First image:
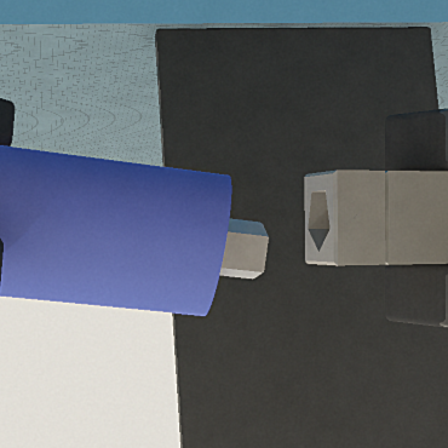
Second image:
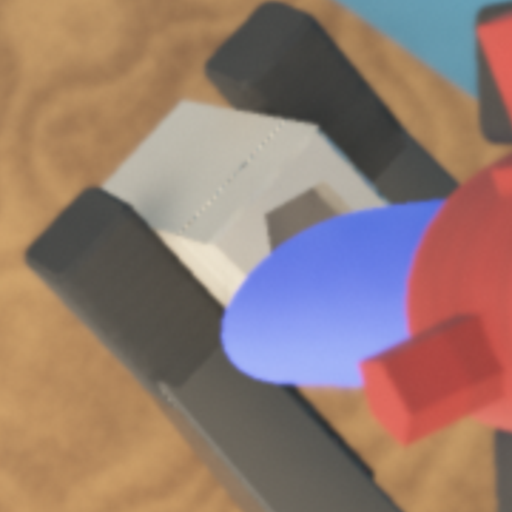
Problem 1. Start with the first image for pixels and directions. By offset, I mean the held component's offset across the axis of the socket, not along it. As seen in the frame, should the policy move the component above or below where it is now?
Above

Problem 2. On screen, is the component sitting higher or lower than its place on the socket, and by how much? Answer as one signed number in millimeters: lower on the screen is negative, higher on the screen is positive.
-4.1 mm

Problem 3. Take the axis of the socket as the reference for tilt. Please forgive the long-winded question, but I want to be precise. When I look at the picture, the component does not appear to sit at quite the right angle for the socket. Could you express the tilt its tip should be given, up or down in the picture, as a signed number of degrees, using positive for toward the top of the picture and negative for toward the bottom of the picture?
+7°

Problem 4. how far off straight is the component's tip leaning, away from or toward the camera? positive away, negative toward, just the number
-4°

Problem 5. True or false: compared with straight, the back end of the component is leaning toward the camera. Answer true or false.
false
